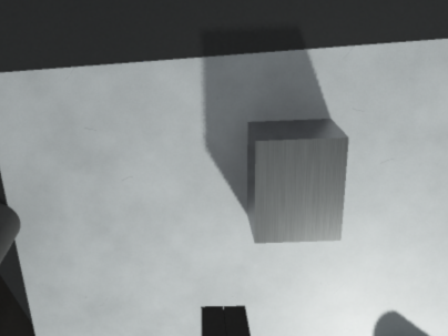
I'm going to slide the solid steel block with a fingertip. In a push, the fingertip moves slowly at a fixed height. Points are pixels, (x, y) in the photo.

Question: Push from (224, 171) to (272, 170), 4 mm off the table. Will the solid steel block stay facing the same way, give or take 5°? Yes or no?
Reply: Yes
